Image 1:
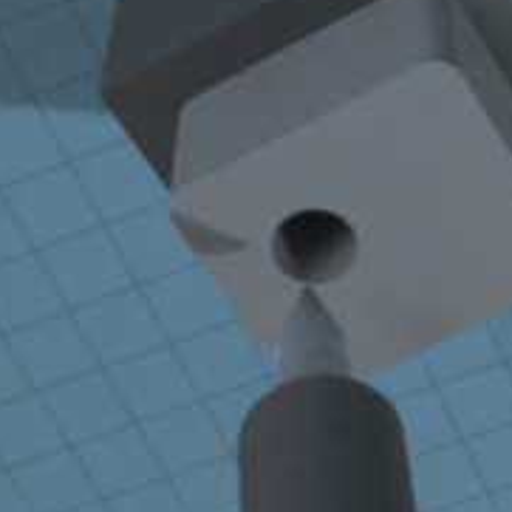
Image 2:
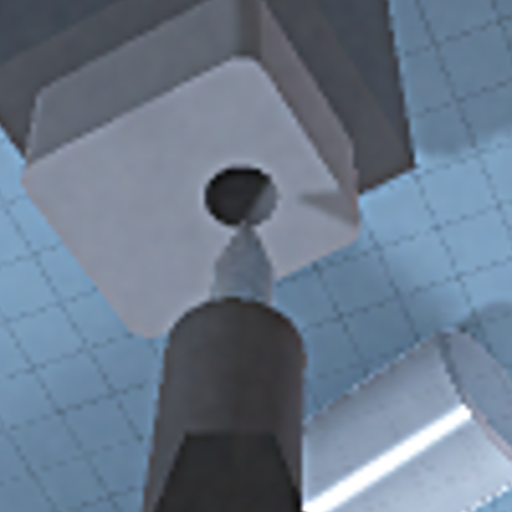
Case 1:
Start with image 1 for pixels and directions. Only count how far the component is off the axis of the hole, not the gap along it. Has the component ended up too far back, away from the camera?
Yes
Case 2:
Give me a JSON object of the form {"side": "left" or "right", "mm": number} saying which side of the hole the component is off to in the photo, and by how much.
{"side": "left", "mm": 0.6}
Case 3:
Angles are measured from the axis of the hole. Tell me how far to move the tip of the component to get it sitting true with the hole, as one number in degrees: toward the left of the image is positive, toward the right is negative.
-3°
